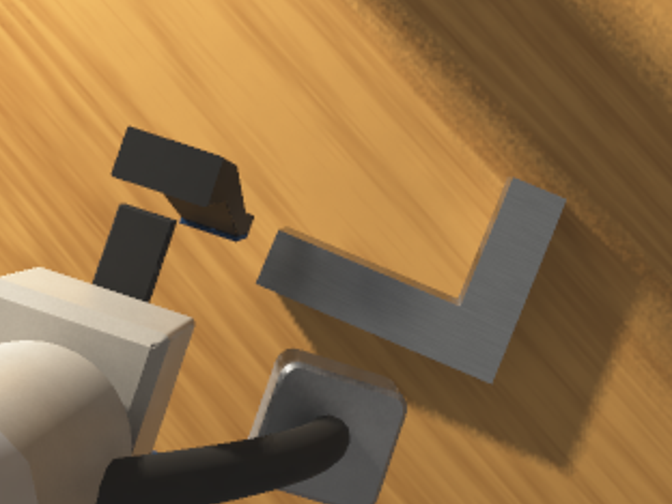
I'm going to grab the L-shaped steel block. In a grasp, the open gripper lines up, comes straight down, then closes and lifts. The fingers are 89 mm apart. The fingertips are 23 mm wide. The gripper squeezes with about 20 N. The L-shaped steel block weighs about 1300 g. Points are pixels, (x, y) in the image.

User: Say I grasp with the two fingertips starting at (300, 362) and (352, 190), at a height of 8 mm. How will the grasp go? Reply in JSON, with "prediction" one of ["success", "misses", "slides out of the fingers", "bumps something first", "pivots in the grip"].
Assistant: {"prediction": "pivots in the grip"}
